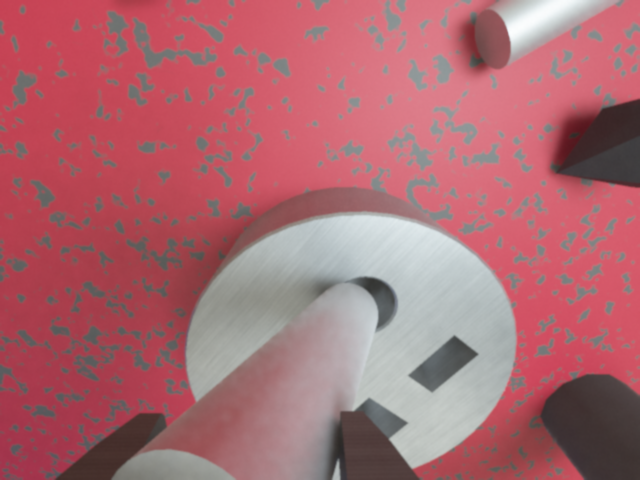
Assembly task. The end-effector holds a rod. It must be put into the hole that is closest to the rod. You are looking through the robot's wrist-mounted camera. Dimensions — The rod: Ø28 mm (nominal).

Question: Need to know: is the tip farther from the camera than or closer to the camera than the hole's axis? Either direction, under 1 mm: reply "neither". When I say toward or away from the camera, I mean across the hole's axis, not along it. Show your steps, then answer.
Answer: Tip at (347, 313), hole at (364, 306)
Gap along the axis ≈ 5.7 mm
Pushed straight in, it lands at (345, 306)
Its miss has a component of 4.4 px closer to the camera
Scale that way ≈ 1.81 px/mm
Offset = 4.4 / 1.81 = 2.4 mm
Answer: Closer

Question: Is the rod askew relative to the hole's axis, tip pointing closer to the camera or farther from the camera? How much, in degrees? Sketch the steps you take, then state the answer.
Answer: Tip at (347, 313)
50 mm back along its center line: (316, 360)
If it were straight, that would be at (364, 406)
The difference has a component of 43.5 px closer to the camera
At about 2.58 px/mm, that's 43.5 / 2.58 = 16.9 mm
Its back end leans asin(16.9 / 50) = 20° that way, so its tip points farther from the camera
Answer: 20° farther

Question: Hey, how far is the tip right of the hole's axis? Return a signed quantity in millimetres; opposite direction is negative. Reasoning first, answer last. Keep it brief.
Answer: Tip at (347, 313), hole at (364, 306)
Gap along the axis ≈ 5.7 mm
Pushed straight in, it lands at (345, 306)
Its miss has a component of 17.5 px left
Scale that way ≈ 2.1 px/mm
Offset = 17.5 / 2.1 = 8.3 mm
Answer: -8.3
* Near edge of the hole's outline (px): (357, 279)
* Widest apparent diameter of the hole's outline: 64 px
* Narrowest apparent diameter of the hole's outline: 54 px
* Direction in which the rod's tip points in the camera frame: [0.27, -0.06, 0.96]
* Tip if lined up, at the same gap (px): (365, 313)
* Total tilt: 24°
